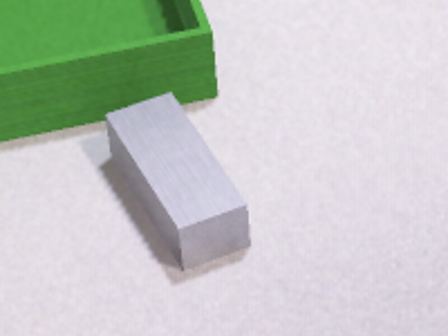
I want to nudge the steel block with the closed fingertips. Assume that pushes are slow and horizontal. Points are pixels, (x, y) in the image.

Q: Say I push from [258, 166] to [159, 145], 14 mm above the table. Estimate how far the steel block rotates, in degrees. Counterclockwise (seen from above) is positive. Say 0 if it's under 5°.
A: 18
